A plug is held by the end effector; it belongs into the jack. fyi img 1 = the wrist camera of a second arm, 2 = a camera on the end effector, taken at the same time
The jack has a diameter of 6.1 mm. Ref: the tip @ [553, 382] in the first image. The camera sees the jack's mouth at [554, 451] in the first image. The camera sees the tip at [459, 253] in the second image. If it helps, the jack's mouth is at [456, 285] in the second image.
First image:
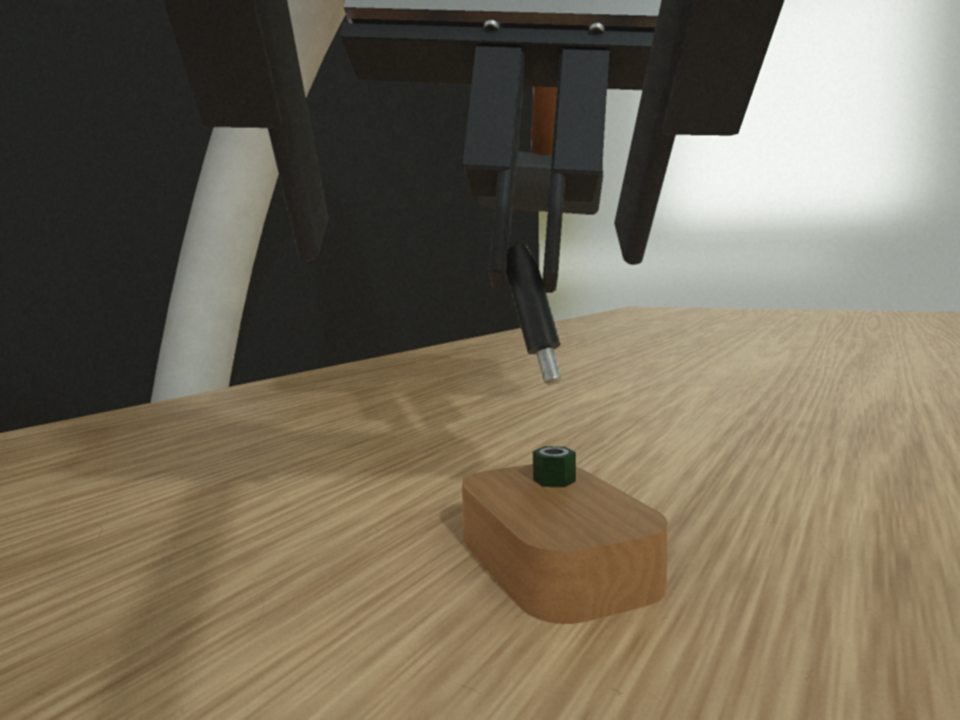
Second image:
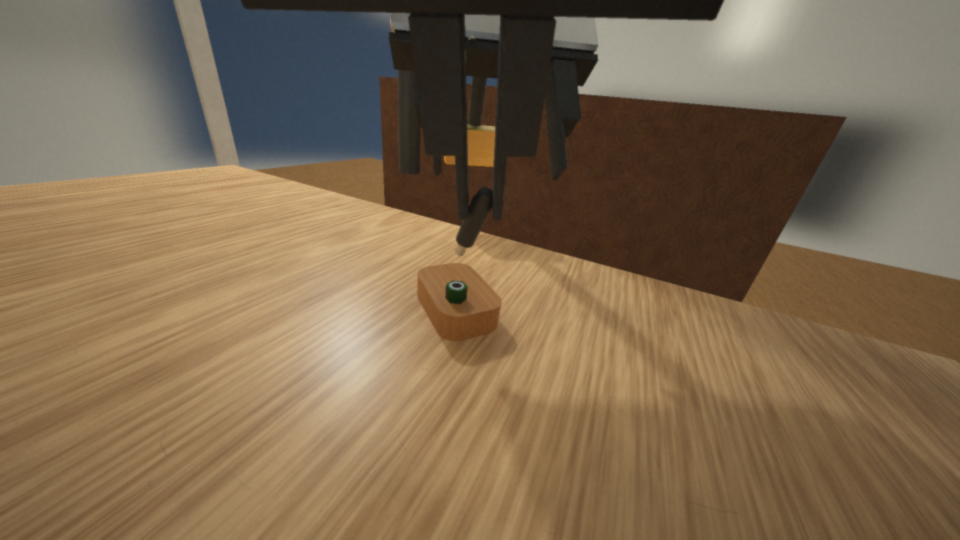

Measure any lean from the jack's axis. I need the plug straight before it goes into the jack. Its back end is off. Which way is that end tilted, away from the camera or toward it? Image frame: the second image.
Toward the camera.
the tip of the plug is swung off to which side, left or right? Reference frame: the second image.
left
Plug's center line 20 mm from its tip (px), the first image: [536, 321]
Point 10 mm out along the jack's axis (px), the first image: [553, 419]
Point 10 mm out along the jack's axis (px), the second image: [457, 270]
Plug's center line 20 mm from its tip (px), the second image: [470, 229]
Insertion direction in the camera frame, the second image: [-0.10, 0.89, 0.44]
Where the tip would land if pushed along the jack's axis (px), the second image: [456, 285]
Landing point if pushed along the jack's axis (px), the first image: [554, 451]
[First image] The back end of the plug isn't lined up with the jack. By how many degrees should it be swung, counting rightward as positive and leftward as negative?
+15°
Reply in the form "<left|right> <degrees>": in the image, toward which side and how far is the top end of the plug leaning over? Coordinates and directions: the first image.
left 15
